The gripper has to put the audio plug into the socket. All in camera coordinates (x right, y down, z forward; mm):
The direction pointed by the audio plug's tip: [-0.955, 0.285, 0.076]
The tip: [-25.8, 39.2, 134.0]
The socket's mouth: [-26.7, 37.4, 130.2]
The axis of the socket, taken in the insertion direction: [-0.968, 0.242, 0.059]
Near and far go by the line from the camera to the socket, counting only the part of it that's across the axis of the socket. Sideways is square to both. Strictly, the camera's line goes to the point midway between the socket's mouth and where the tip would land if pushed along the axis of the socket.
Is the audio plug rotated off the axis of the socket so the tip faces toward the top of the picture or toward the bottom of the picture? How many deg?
Down, 2°

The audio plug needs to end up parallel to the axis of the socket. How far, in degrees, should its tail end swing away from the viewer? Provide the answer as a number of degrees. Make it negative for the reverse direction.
2

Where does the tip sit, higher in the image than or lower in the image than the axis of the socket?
Lower

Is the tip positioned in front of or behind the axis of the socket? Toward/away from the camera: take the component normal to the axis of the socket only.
Behind
